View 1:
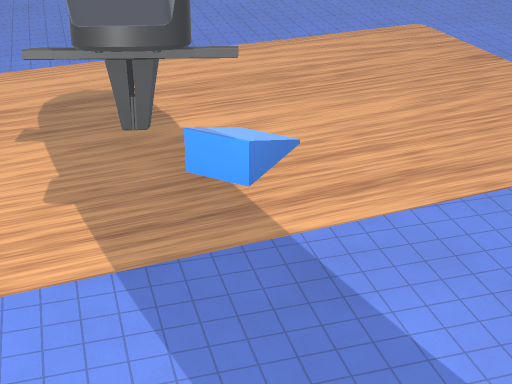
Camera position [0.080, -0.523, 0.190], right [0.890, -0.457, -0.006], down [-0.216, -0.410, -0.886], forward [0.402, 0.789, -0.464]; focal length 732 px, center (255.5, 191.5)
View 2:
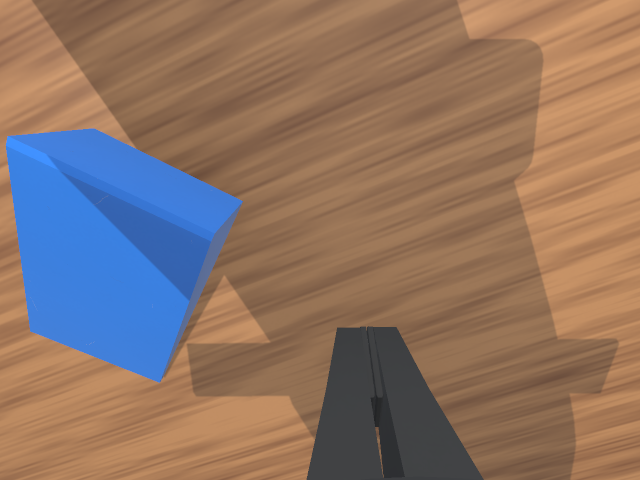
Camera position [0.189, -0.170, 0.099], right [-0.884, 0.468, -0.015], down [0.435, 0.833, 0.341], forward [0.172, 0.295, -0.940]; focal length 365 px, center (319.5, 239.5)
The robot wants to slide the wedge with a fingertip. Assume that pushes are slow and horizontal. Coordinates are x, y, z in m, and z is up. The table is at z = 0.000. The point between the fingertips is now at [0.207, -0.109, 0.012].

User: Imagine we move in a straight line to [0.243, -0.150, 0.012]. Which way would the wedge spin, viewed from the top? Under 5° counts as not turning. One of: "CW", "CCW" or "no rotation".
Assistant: no rotation
